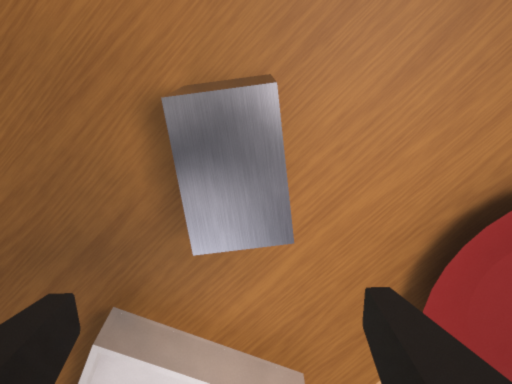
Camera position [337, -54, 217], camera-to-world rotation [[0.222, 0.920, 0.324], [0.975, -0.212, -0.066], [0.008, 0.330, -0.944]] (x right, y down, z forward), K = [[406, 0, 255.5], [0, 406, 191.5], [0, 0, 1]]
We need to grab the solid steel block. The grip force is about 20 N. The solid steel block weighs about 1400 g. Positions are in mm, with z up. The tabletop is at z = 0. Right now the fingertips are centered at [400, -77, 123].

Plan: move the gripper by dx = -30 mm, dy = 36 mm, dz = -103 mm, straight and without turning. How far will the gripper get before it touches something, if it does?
About 74 mm

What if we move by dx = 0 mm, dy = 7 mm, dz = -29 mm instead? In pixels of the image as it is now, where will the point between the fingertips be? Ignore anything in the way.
[246, 253]

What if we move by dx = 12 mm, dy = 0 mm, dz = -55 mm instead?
[238, 252]
